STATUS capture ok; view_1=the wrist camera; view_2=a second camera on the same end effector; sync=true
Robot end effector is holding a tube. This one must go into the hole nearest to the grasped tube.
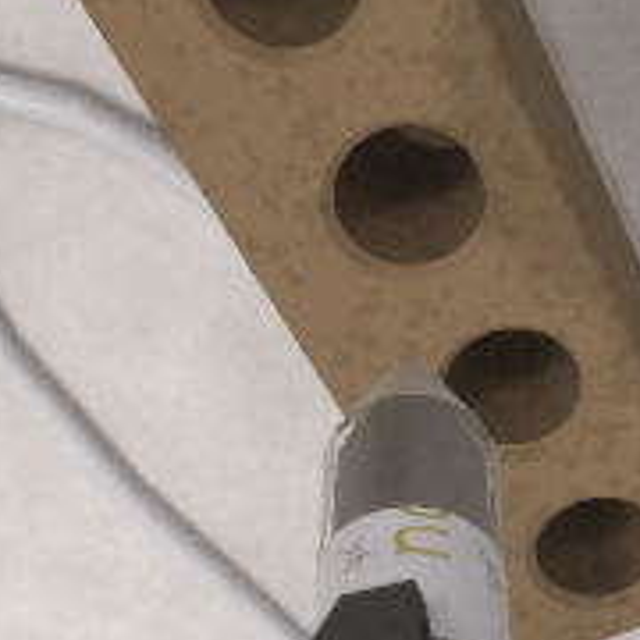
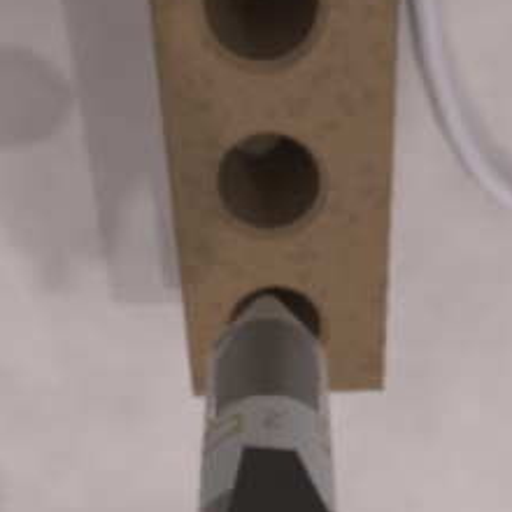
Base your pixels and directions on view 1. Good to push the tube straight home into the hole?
Yes. It's lined up and straight, so push it straight in.
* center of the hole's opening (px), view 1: (409, 203)
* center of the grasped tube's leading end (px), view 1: (411, 378)
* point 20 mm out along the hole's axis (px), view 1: (409, 272)
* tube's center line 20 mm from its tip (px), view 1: (410, 471)
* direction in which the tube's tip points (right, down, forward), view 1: [-0.01, -0.71, 0.70]
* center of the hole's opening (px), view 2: (268, 186)
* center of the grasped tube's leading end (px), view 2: (266, 307)
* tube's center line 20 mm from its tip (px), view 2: (266, 371)
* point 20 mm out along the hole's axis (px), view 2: (268, 233)
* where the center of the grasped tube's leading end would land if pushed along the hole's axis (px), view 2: (266, 187)
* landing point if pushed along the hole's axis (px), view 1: (411, 201)
